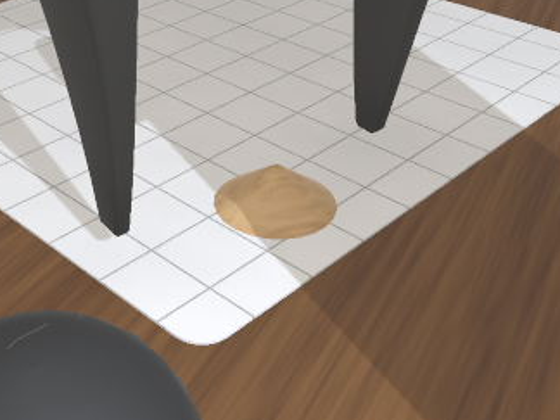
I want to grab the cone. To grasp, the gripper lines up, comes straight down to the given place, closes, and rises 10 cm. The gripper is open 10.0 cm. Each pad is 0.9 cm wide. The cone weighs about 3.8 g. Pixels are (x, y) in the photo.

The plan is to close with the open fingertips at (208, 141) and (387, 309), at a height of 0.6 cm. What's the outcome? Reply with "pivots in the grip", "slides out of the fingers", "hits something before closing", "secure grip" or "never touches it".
slides out of the fingers
